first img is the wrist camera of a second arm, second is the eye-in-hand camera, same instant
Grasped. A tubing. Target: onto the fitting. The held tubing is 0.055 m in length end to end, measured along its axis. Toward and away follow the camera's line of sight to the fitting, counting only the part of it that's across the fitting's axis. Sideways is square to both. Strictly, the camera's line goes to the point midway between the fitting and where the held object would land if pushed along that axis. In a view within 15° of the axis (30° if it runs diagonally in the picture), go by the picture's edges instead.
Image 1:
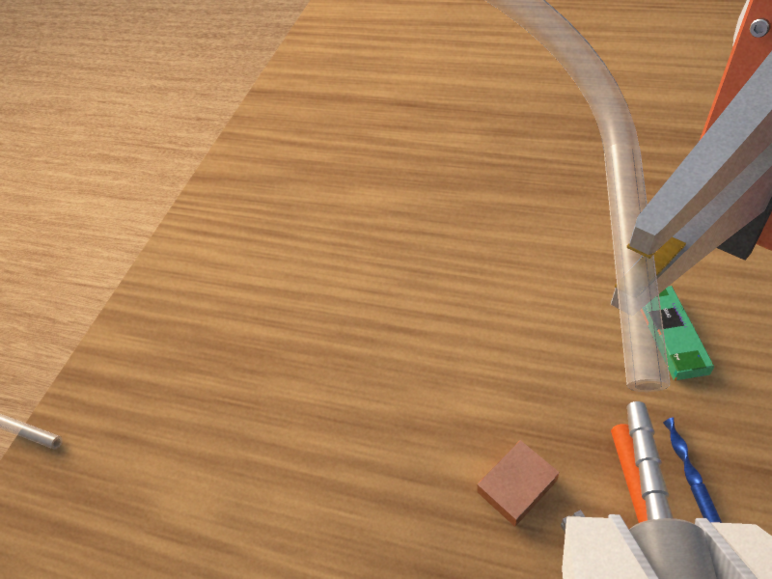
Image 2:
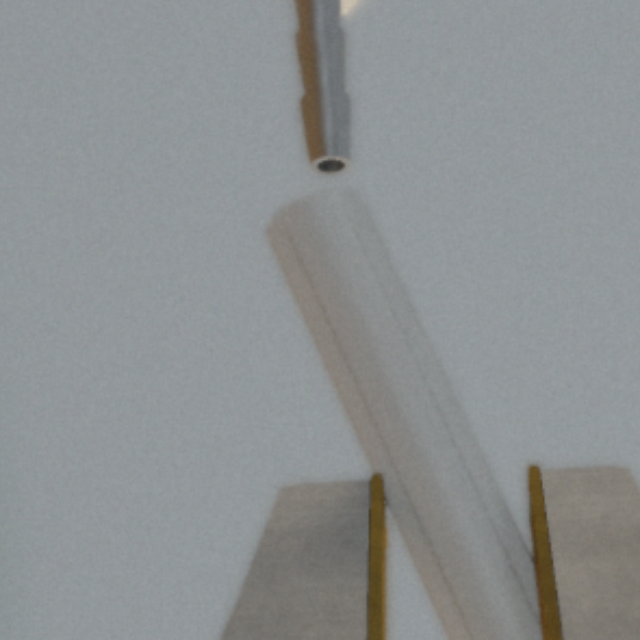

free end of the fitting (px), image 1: (636, 406)
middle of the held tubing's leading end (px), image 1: (648, 386)
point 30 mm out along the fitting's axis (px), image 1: (611, 288)
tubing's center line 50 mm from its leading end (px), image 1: (624, 170)
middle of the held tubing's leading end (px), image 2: (313, 213)
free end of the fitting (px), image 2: (331, 166)
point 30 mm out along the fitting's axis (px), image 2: (361, 542)
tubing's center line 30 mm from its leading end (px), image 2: (480, 575)
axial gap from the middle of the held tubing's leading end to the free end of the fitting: 6 mm
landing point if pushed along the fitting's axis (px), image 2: (308, 145)
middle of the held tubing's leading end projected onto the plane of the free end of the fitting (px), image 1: (654, 411)
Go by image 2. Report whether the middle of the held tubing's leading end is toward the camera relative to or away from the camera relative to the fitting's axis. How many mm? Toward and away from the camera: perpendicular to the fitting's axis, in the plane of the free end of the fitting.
toward, 3 mm
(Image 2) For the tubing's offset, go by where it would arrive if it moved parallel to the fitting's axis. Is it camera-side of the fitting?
Yes.
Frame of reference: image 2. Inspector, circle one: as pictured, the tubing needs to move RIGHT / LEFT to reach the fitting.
Right
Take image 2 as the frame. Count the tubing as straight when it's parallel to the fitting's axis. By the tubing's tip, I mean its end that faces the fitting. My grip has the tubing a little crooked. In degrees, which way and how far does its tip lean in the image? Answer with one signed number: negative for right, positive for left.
18.5°
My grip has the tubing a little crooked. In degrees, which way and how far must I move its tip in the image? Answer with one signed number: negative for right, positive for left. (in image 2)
-18.5°
